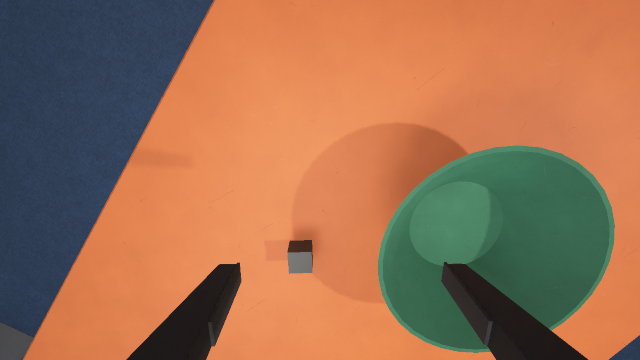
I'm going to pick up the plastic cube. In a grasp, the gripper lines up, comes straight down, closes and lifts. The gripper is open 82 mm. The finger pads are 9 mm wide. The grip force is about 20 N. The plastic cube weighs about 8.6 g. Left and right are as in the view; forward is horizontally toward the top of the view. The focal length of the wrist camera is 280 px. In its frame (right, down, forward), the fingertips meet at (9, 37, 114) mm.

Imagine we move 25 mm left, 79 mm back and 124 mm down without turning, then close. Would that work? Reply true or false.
true

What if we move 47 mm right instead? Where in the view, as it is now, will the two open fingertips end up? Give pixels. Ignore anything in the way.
(355, 270) and (555, 270)
